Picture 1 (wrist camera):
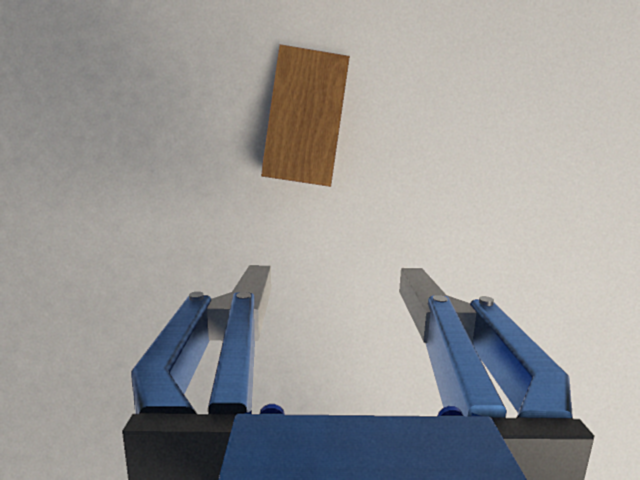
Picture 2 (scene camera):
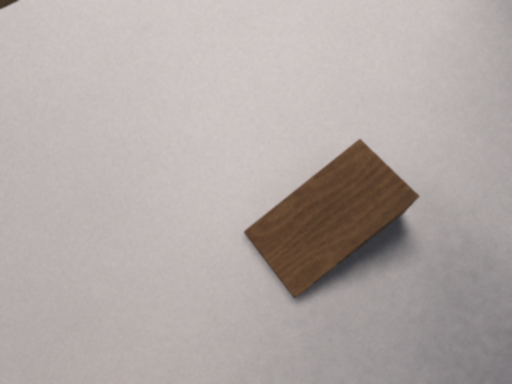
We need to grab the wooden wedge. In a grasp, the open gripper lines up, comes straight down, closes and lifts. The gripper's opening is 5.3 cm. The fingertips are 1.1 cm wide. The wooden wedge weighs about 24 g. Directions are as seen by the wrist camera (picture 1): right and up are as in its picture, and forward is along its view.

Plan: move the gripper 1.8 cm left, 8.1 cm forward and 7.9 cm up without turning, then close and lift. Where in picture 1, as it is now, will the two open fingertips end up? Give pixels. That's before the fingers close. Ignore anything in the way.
[256, 134] and [345, 136]

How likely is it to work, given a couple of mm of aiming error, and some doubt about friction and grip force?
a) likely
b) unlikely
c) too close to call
a
